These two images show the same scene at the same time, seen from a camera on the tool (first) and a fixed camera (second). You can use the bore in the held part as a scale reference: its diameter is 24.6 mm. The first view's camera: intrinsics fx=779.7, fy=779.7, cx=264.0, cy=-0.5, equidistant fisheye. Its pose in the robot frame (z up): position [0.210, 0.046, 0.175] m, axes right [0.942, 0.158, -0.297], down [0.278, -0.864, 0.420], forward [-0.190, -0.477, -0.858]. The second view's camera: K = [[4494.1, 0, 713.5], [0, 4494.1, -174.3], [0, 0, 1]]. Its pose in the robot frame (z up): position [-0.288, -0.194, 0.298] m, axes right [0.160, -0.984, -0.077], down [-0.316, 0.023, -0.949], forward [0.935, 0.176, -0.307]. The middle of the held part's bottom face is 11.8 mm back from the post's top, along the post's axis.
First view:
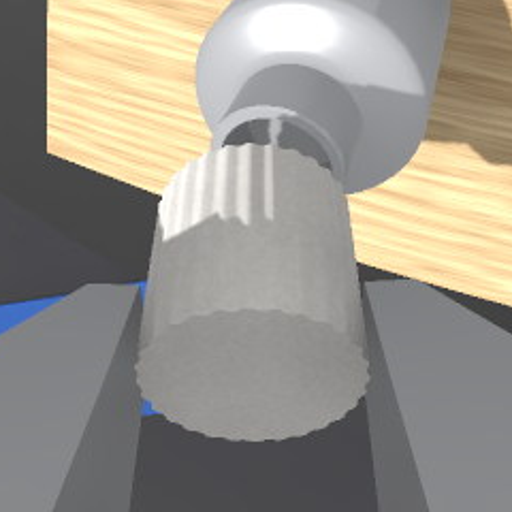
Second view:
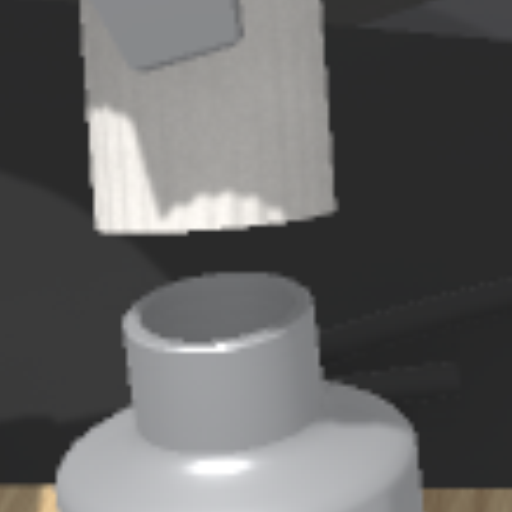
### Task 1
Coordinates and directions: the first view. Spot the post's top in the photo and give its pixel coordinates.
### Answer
(275, 167)
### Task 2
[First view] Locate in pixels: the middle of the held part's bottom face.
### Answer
(253, 218)
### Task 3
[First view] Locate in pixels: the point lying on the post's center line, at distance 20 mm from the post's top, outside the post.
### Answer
(235, 248)
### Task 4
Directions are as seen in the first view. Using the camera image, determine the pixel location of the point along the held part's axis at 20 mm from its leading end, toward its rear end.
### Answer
(252, 317)
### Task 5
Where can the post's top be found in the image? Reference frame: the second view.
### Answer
(217, 309)
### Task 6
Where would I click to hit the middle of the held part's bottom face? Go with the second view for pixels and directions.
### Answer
(215, 219)
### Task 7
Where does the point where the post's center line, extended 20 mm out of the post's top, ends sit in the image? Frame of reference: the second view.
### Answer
(199, 157)
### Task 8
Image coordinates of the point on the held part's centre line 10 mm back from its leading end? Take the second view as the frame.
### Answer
(210, 136)
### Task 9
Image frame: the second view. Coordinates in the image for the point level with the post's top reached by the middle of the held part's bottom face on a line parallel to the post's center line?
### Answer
(226, 308)
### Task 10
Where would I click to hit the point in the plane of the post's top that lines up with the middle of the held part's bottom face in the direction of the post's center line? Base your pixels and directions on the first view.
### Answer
(276, 172)
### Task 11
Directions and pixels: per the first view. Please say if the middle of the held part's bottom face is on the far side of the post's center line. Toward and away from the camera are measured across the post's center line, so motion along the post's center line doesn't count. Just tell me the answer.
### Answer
Yes
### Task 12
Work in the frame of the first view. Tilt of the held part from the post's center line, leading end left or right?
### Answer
Left
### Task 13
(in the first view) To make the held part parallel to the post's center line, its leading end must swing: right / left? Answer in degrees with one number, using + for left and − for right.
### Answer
-17
